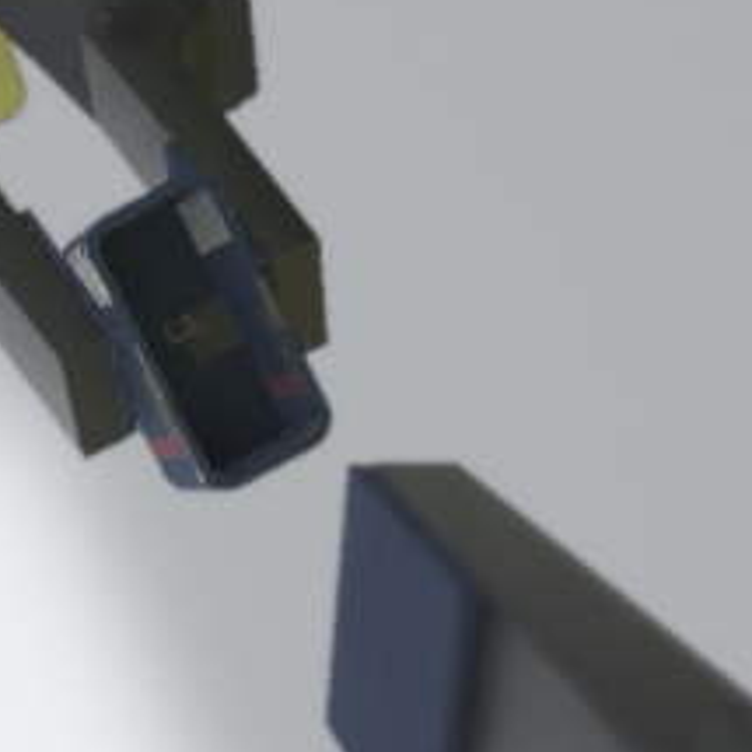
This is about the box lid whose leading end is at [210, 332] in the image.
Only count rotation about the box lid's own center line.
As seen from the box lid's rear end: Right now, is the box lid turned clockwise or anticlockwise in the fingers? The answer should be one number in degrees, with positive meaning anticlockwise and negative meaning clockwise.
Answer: -3
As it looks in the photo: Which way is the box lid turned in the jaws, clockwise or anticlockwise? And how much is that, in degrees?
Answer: 3° anticlockwise
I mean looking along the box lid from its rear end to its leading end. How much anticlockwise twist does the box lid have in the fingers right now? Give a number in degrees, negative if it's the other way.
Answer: -3
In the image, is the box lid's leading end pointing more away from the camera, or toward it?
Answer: Toward
